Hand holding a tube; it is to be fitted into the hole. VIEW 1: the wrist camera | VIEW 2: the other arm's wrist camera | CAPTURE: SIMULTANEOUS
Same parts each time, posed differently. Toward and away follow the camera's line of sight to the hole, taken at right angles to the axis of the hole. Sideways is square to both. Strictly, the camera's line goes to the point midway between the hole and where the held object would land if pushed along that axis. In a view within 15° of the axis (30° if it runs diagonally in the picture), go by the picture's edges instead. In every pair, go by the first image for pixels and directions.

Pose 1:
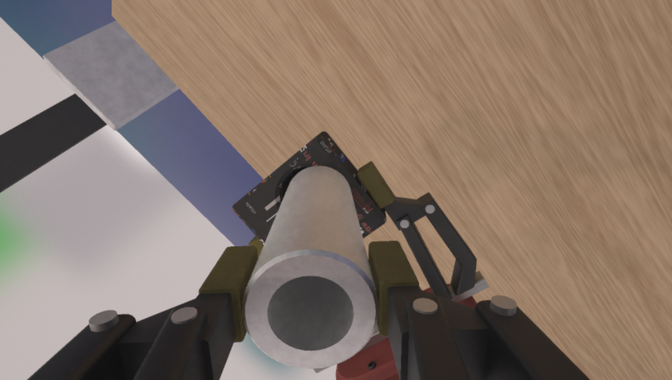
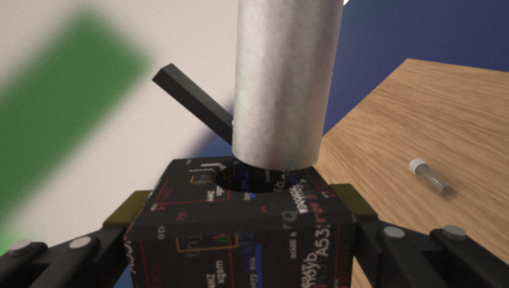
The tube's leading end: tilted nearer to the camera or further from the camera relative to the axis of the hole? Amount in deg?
3° further
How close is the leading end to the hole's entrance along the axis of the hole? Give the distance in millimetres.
7.9 mm

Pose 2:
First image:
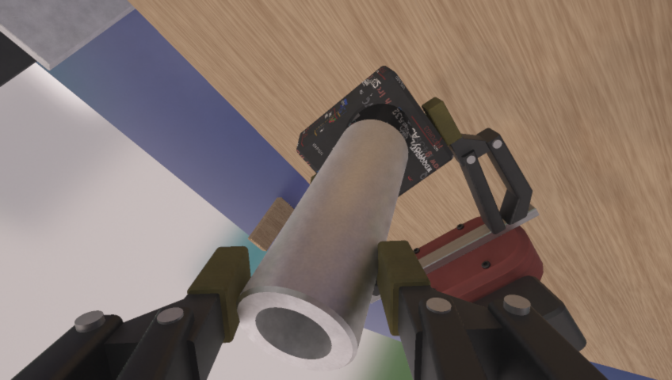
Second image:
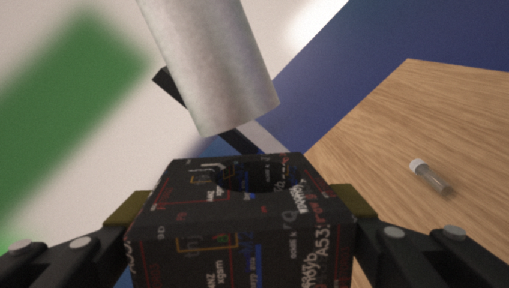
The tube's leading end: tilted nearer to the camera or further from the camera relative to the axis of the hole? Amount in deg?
1° nearer
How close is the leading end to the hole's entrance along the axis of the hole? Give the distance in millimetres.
20.0 mm

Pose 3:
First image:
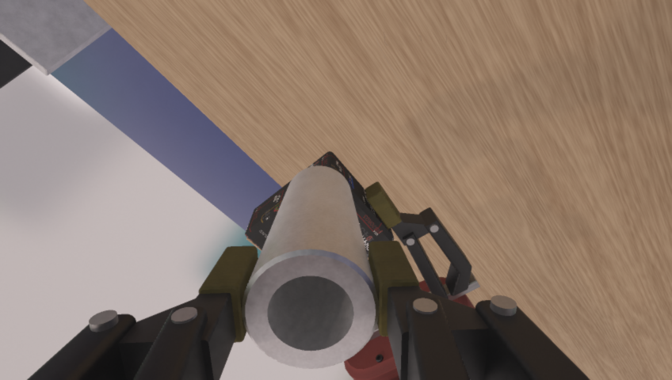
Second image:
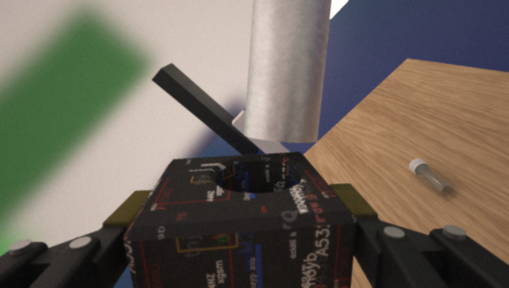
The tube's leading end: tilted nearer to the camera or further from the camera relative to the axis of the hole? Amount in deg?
11° further
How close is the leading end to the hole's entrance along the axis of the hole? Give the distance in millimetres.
8.3 mm
